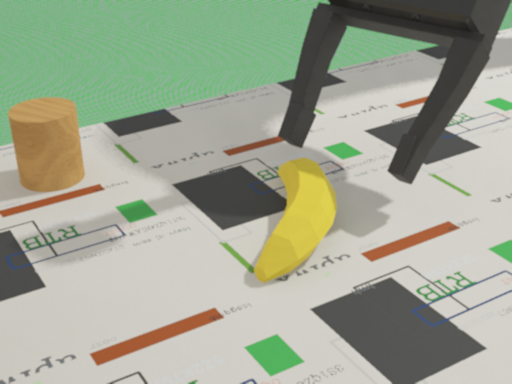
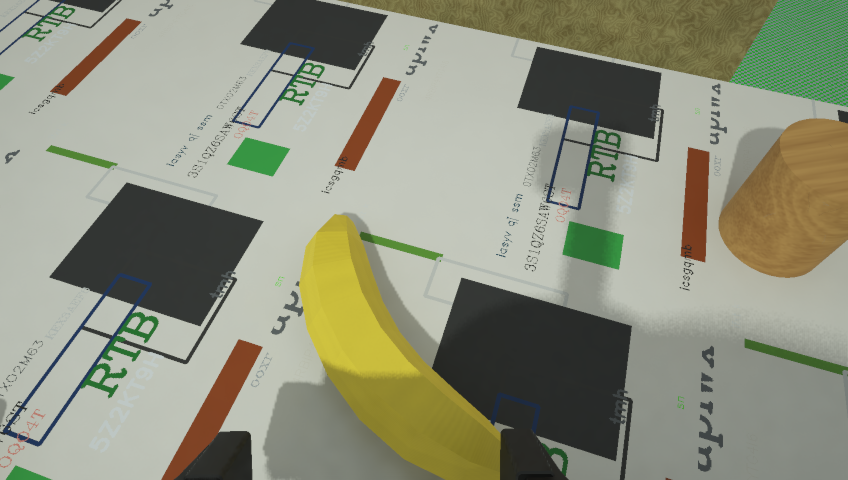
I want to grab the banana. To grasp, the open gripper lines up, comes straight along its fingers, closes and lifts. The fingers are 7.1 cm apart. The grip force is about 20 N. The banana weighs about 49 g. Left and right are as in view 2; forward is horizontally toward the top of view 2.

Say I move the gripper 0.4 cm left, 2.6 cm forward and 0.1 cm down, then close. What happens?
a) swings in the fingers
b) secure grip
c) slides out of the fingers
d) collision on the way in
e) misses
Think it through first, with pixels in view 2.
Open fingertips: (253, 376) and (478, 374)
Their height above the table: 2.5 cm
Way in: clear.
The fingers overlap it by 0.6 cm from their tips.
They meet a corner or a slope.
That's too steep for friction to hold.
Answer: c
